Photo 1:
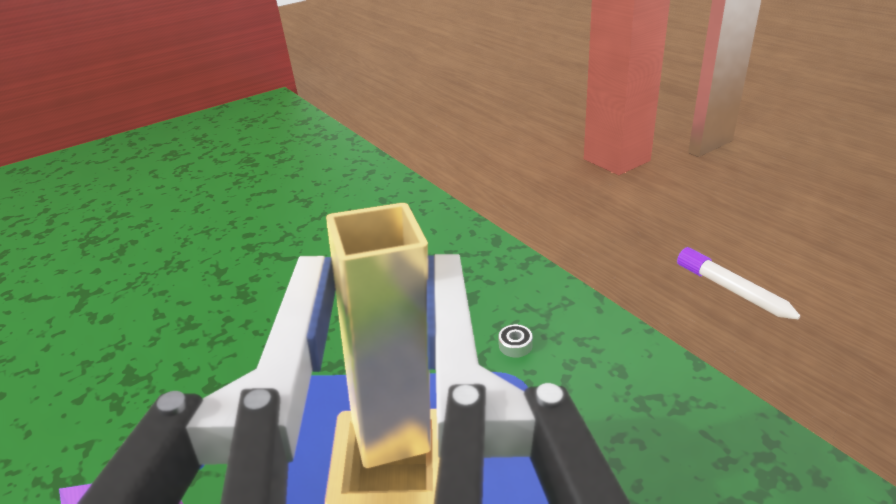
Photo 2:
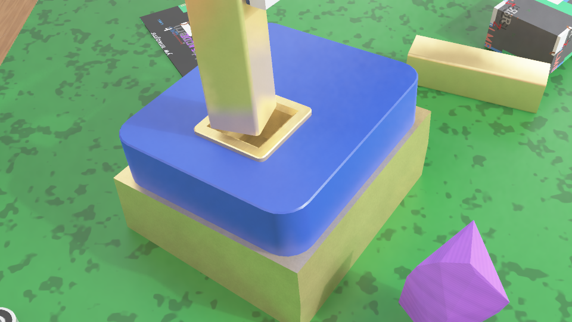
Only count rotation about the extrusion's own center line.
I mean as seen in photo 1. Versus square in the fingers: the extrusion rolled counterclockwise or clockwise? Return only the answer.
counterclockwise
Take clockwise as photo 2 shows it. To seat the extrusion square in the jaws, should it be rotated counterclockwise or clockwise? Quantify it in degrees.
16° clockwise
